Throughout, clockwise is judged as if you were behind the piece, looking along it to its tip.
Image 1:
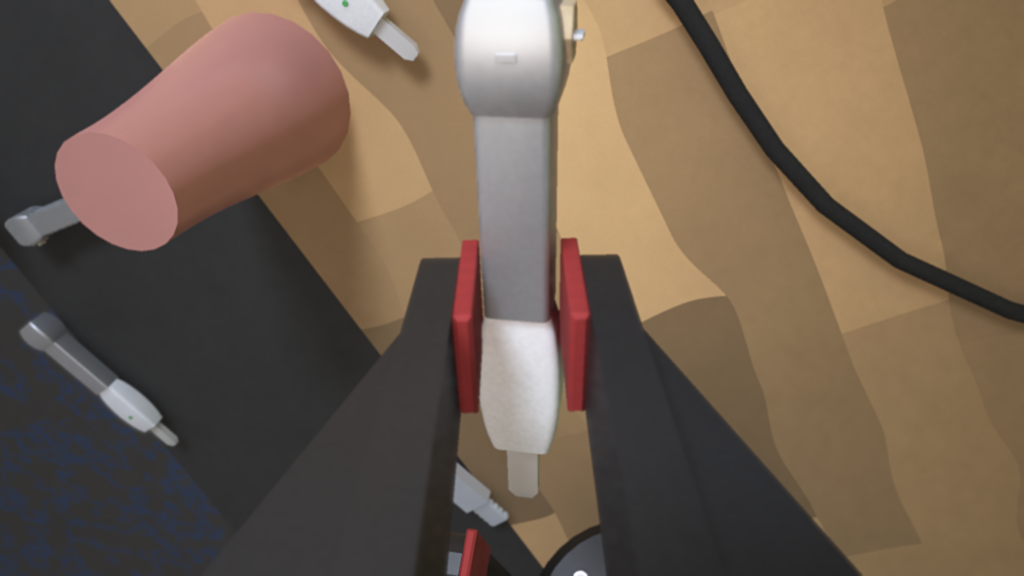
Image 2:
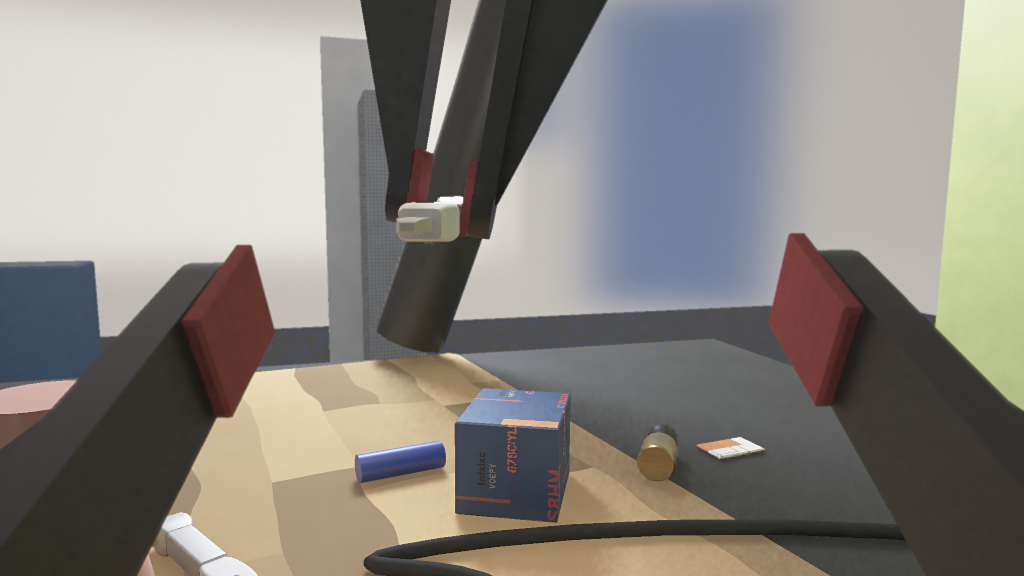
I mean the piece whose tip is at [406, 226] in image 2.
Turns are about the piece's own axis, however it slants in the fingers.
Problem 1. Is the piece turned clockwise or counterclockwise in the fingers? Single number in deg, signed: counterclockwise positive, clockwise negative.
-10
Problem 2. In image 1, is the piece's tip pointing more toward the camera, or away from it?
away
